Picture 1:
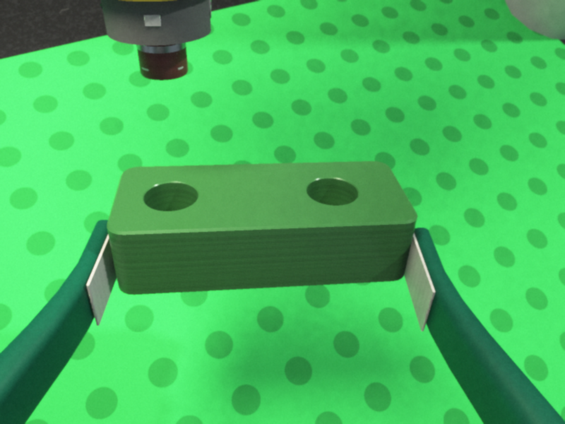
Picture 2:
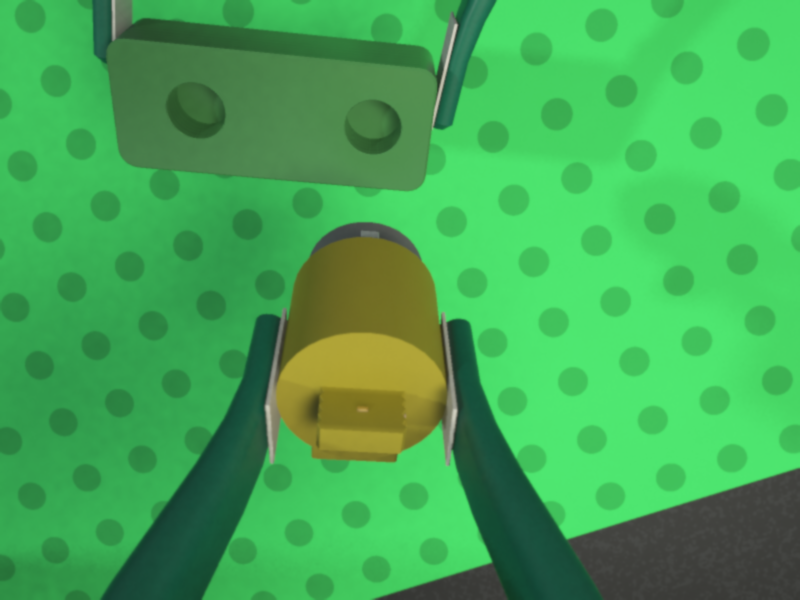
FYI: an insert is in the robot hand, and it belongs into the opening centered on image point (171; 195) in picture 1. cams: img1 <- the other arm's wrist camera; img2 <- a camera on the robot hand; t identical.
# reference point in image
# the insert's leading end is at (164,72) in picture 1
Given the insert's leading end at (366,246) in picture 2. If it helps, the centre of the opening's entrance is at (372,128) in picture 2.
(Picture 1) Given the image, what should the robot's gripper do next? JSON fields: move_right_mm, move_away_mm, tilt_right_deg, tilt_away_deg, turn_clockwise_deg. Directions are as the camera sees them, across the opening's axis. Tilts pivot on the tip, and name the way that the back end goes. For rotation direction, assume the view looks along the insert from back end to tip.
{"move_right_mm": -1.4, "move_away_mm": -17.9, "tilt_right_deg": 1, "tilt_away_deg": -1, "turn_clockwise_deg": 0}
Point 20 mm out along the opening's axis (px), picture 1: (163,123)
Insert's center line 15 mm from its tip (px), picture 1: (157,11)
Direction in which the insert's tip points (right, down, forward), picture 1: [-0.02, 0.83, 0.55]
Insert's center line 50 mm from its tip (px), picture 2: (362,401)
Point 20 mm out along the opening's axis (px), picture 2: (370,162)
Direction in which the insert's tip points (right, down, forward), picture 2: [-0.02, -0.58, 0.81]
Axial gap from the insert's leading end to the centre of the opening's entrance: 25.9 mm
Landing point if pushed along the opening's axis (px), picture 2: (369,195)
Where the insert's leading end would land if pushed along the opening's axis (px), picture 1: (173,161)
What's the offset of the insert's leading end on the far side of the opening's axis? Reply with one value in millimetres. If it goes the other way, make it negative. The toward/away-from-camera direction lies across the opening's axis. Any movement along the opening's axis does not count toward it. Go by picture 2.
17.9
